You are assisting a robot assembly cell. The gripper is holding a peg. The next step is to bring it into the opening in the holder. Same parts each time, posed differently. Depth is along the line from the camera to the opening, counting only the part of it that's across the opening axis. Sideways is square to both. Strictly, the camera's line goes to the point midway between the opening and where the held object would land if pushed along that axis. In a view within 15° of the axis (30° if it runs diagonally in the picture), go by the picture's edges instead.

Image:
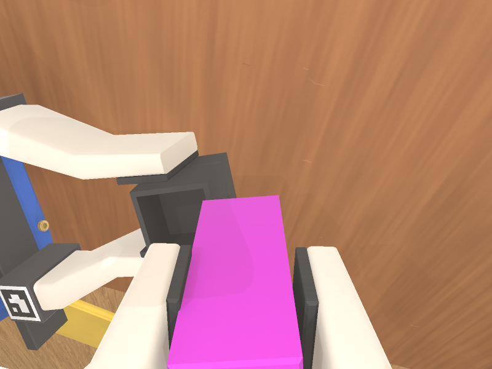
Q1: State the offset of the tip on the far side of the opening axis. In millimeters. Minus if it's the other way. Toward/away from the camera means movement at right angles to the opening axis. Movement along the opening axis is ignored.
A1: -12
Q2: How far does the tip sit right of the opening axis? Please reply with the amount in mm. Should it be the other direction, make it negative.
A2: 16
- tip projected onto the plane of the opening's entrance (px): x=247, y=217
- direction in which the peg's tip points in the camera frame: [0.01, -0.40, 0.92]

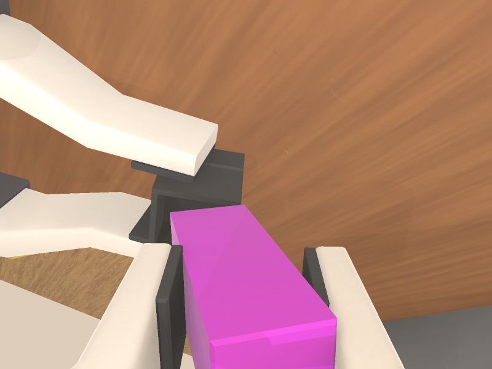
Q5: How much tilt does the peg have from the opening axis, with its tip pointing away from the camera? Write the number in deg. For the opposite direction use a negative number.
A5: 20
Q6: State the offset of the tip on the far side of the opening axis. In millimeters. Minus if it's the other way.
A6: -1
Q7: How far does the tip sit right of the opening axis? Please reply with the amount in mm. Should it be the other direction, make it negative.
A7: 5
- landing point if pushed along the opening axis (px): x=210, y=229
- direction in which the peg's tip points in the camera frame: [-0.26, -0.27, 0.93]

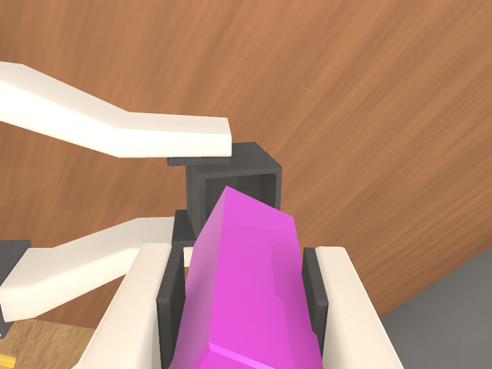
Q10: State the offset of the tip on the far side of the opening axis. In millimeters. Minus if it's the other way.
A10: 0
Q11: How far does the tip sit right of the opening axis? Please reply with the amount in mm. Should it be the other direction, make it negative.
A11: -2
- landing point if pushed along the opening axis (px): x=234, y=215
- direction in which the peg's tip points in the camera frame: [0.01, -0.40, 0.92]

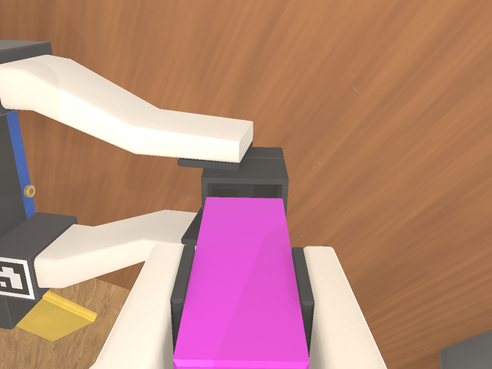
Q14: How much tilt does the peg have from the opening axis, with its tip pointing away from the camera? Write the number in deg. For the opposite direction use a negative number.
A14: 0
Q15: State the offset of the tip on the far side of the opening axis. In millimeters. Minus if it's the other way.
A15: 0
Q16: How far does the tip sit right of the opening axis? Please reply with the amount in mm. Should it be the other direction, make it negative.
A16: 0
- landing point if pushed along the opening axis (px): x=244, y=217
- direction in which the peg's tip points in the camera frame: [0.01, -0.40, 0.92]

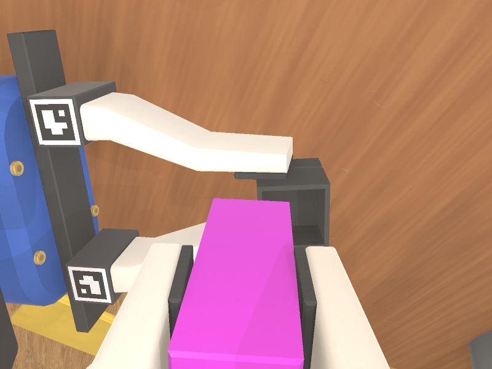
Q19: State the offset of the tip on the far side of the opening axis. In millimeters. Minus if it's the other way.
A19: -11
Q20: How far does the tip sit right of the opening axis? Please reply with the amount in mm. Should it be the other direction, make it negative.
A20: -13
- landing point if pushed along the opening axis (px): x=250, y=192
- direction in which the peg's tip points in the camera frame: [0.05, -0.37, 0.93]

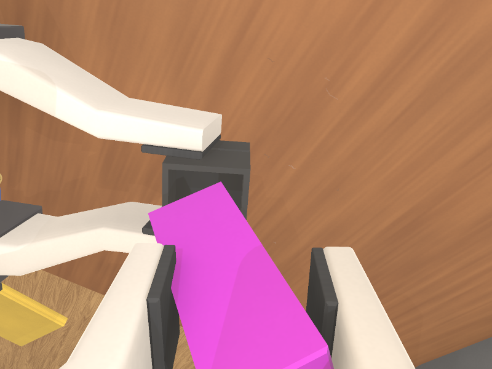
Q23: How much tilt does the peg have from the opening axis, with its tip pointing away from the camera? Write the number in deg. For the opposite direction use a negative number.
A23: -3
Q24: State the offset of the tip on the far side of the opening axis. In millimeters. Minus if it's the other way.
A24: 2
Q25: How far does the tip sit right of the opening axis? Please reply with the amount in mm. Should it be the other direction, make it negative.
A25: -1
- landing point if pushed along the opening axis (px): x=200, y=211
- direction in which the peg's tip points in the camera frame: [-0.34, -0.45, 0.83]

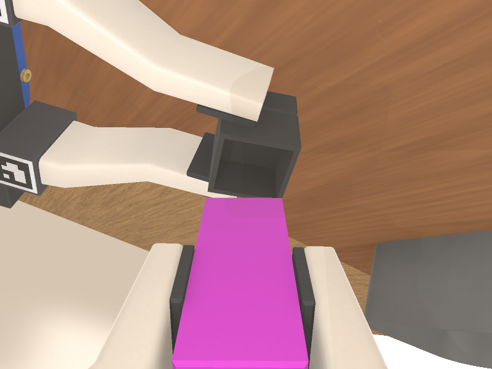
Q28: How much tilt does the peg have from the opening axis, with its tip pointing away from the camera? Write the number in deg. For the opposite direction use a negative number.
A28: 20
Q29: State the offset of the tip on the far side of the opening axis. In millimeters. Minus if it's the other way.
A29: 1
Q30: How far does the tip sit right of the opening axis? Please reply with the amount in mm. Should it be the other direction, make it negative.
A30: -2
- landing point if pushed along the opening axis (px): x=246, y=173
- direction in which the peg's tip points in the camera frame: [0.01, -0.40, 0.92]

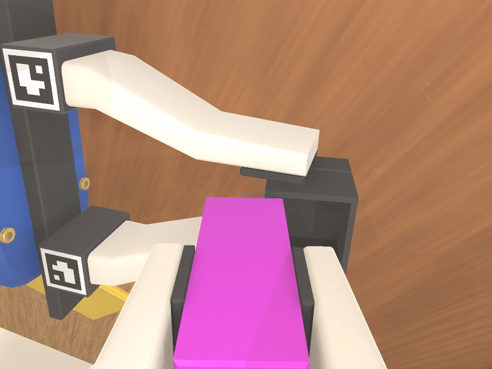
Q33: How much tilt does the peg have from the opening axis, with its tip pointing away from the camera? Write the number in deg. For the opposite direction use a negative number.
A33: 2
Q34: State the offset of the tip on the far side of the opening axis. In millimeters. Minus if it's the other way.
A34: 0
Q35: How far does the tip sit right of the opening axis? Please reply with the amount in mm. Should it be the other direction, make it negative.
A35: -16
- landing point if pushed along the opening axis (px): x=244, y=227
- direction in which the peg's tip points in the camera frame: [0.01, -0.40, 0.92]
